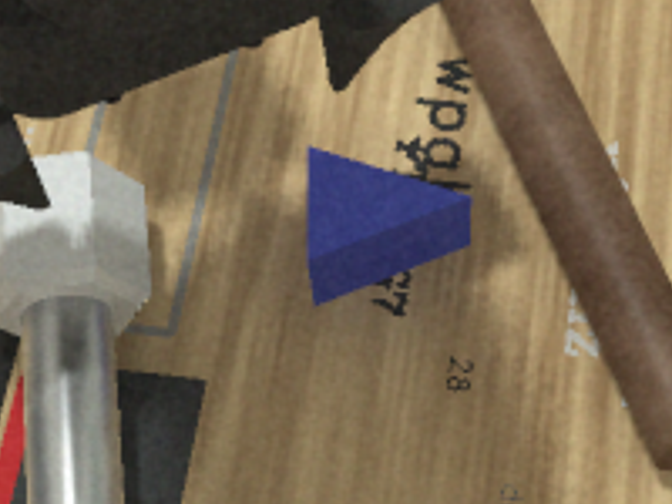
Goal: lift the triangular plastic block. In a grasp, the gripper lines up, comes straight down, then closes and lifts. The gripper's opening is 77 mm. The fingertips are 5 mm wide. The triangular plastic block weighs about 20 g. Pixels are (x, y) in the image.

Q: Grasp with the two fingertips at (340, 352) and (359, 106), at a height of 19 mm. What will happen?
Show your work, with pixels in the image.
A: Way in: clear.
The fingers overlap it by 9 mm from their tips.
Width at the pads: 28 mm
Once gripped, the pads press on it about 20° from head-on.
Weight: about 20 g
Center of mass: (364, 225), 4 mm horizontally from the middle of where it's gripped
The pads can hold that.
Answer: It's held firmly, and lifts cleanly.
